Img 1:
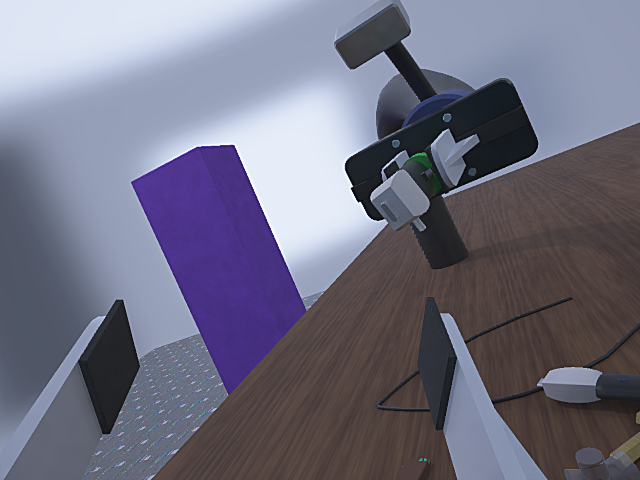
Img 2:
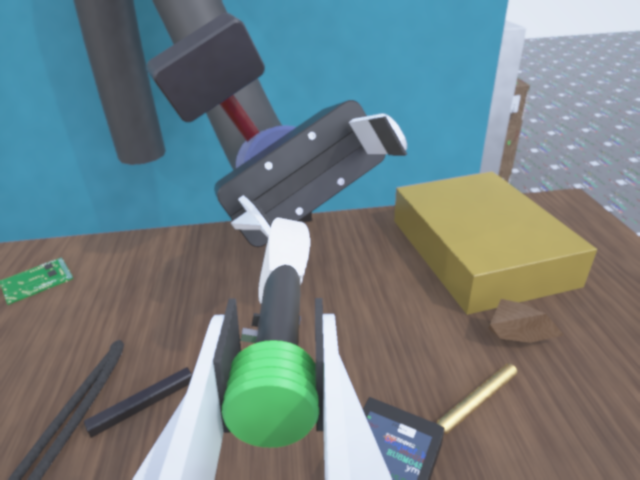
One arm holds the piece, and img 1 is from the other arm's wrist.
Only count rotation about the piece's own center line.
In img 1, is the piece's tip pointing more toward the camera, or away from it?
Toward
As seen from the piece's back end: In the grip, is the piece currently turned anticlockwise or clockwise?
Clockwise
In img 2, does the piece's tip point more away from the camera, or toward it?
Away
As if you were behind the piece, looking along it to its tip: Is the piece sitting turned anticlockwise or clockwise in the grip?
Clockwise
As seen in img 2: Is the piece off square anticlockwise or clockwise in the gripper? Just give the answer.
Clockwise
